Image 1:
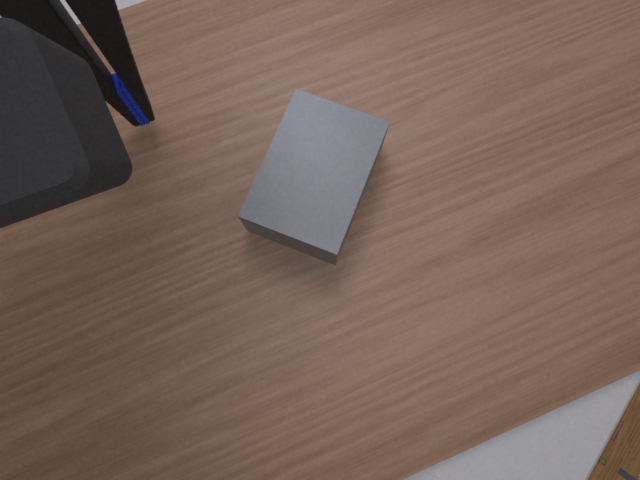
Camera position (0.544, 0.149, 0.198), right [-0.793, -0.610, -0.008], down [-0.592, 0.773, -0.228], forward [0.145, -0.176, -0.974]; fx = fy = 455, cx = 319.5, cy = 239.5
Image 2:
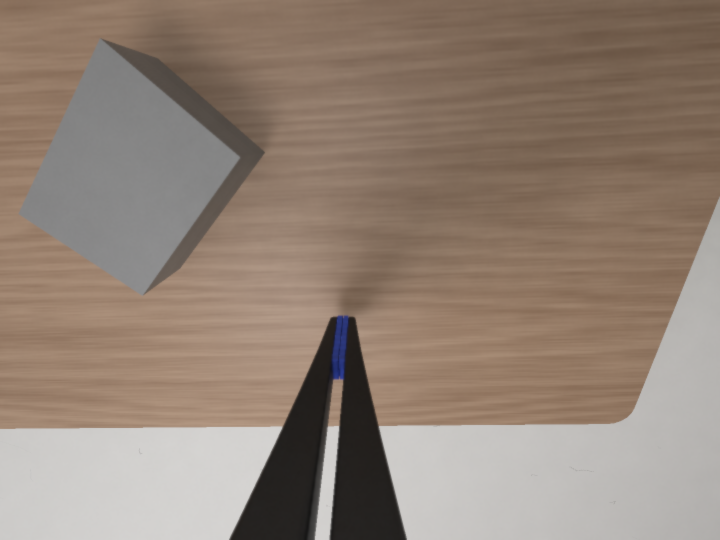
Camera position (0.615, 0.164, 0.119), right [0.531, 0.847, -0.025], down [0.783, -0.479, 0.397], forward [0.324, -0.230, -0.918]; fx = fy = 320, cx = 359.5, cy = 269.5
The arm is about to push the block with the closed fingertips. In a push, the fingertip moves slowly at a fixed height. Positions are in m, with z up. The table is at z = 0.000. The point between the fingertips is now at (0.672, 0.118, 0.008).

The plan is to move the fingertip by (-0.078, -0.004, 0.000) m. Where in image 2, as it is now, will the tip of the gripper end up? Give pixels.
(205, 157)

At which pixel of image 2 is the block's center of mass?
(149, 181)

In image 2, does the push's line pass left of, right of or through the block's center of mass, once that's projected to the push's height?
Right of it

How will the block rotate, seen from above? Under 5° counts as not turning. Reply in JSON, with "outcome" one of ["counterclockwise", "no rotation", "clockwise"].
{"outcome": "counterclockwise"}

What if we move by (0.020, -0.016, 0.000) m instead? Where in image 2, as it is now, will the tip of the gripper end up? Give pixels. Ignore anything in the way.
(338, 373)
